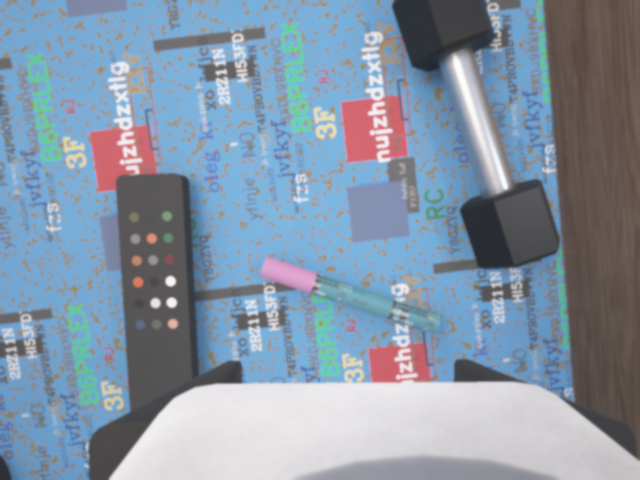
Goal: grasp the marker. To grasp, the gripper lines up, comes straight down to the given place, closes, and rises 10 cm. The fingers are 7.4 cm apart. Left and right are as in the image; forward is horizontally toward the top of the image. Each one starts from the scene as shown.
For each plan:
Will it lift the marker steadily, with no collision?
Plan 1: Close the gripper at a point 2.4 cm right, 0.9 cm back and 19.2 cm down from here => No
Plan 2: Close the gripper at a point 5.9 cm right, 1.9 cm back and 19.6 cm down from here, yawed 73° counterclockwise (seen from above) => Yes
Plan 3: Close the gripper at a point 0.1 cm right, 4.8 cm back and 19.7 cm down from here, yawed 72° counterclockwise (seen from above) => No
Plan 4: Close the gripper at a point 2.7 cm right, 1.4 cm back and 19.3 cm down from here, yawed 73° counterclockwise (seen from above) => Yes
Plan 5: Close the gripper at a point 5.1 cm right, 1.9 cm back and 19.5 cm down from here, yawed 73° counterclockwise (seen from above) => Yes
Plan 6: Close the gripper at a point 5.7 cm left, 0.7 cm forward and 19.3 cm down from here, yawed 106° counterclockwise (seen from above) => No
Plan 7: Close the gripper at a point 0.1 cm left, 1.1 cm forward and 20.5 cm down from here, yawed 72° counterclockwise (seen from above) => No
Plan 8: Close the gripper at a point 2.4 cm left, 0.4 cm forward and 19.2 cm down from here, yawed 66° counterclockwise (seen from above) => Yes
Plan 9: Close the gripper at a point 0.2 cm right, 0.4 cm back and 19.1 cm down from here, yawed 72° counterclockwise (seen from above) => Yes
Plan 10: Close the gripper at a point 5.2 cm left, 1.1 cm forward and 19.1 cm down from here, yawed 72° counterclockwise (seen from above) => Yes
